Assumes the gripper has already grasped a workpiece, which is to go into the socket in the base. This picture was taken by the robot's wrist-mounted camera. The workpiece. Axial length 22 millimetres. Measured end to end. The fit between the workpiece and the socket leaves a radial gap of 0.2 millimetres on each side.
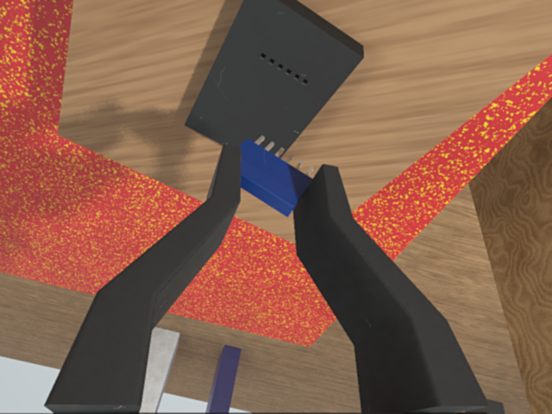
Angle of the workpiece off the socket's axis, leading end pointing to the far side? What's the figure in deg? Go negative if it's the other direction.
9
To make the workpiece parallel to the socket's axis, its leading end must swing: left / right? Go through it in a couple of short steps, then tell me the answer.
Leading end at [287, 152]
20 mm back along its center line: [257, 186]
If it were straight, that would be at [278, 201]
The difference has a component of 23.4 px left
At about 3.77 px/mm, that's 23.4 / 3.77 = 6.2 mm
Its tail end leans asin(6.2 / 20) = 18° that way, so its leading end points right
Answer: left
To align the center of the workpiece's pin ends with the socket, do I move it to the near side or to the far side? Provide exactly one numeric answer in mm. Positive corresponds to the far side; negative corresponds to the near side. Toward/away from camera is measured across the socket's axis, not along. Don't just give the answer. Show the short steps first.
Leading end at [287, 152], socket at [284, 69]
Gap along the axis ≈ 37.2 mm
Pushed straight in, it lands at [299, 85]
Its miss has a component of 13.0 px to the far side
Scale that way ≈ 2.54 px/mm
Offset = 13.0 / 2.54 = 5.1 mm
Answer: -5.1
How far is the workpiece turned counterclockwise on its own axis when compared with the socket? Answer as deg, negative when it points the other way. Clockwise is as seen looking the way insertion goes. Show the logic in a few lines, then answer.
Across its leading end, its midline runs from [261, 136] to [313, 168]
Matched to the socket, that would run from [263, 132] to [310, 172]
So it's rolled about 11° counterclockwise
Answer: 11
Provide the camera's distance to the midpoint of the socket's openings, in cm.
14.1 cm
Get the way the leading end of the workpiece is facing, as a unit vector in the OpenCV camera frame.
[0.42, -0.55, 0.72]
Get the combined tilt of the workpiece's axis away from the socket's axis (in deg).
20°
